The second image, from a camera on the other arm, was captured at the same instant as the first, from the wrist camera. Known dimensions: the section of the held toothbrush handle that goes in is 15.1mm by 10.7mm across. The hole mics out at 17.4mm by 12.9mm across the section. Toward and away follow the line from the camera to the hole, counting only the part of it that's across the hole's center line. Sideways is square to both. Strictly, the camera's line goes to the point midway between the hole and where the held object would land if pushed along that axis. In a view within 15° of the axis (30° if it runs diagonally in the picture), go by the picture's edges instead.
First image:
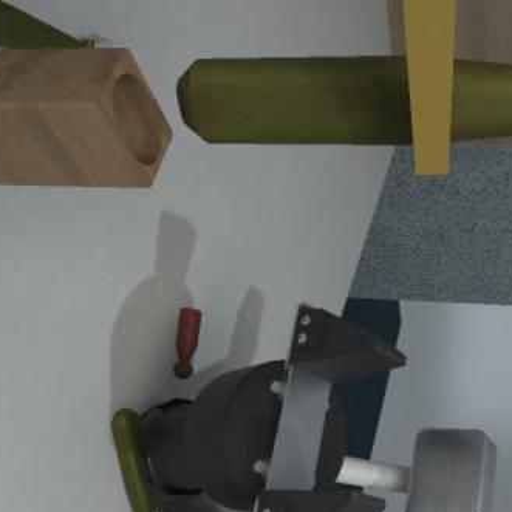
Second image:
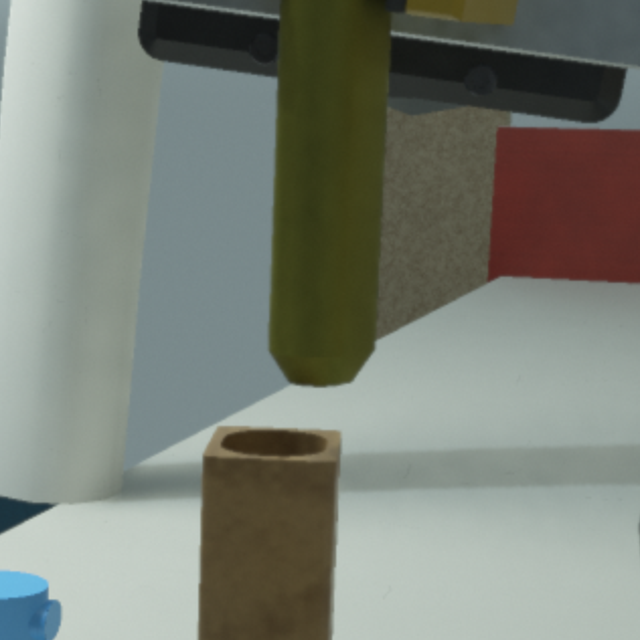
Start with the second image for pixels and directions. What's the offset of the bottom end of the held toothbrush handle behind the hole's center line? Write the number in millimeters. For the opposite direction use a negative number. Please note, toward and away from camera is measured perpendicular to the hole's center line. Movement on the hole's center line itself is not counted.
-0.5
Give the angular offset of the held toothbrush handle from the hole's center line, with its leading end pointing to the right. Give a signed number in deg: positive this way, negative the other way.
0.0
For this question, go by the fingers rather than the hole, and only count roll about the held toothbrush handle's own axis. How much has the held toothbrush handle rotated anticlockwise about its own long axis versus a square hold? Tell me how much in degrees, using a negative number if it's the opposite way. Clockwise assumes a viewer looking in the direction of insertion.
-25.8
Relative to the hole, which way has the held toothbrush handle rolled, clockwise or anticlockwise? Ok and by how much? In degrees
29.0° clockwise
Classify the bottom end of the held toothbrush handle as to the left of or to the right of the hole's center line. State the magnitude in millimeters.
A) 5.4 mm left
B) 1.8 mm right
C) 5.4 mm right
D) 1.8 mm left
C
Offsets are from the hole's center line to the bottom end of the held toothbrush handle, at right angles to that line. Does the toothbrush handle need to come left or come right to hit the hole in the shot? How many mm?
Left, 5.4 mm
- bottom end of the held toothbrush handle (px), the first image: (186, 102)
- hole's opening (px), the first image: (138, 120)
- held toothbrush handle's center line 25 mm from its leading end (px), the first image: (311, 101)
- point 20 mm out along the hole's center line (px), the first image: (238, 120)
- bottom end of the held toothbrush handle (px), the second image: (320, 381)
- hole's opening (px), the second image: (274, 442)
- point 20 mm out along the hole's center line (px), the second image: (280, 280)
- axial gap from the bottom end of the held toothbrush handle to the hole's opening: 7.9 mm
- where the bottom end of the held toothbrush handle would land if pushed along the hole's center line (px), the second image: (318, 445)
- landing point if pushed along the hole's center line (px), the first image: (148, 102)
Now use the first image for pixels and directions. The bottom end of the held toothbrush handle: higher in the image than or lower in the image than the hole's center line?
higher
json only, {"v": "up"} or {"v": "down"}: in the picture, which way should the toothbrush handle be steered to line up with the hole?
{"v": "down"}
